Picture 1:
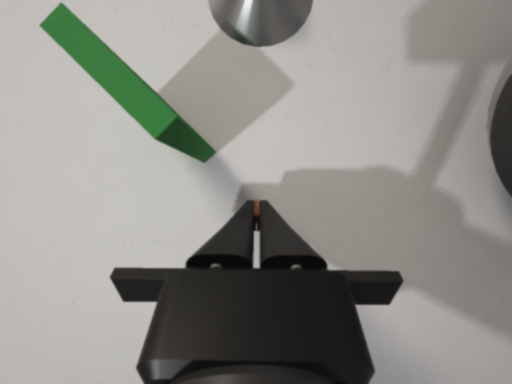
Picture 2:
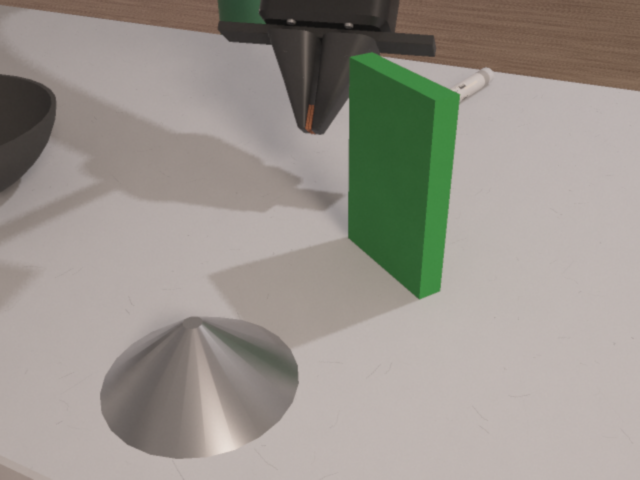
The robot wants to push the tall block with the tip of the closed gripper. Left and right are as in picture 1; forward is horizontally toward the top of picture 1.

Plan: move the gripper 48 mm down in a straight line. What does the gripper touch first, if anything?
The table
